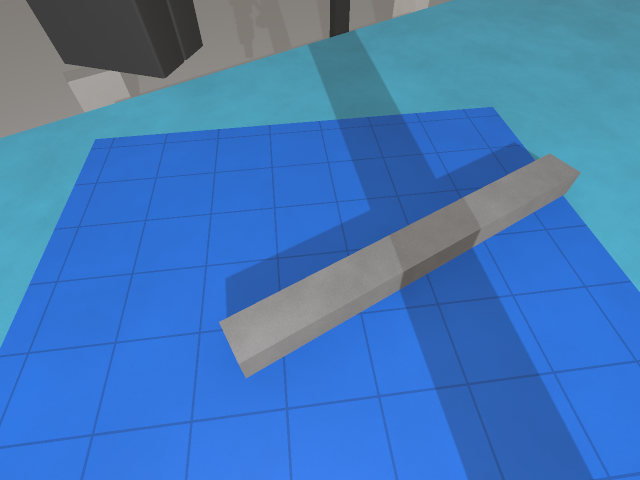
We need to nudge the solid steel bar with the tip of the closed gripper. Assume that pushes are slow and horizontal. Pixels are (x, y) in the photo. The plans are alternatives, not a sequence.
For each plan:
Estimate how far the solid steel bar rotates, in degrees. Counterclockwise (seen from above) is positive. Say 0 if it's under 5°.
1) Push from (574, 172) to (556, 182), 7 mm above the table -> 0
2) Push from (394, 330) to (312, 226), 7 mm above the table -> -31
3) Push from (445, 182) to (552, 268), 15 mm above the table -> -31
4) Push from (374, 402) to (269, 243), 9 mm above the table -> -28
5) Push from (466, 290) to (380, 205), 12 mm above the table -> -26
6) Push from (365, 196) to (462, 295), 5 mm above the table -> 22
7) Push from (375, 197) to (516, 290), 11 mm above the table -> -26
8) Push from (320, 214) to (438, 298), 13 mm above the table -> 24
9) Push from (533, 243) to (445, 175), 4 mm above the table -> 27
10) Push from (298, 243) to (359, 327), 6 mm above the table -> 18
